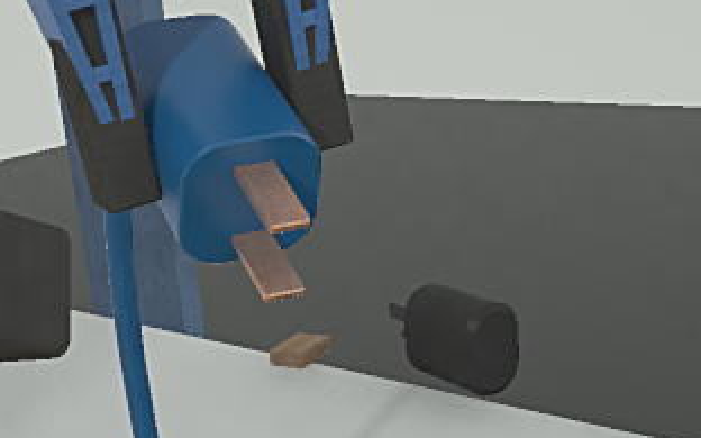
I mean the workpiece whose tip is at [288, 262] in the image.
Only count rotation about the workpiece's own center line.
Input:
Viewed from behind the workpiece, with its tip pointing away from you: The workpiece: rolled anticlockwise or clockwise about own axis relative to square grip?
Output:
anticlockwise
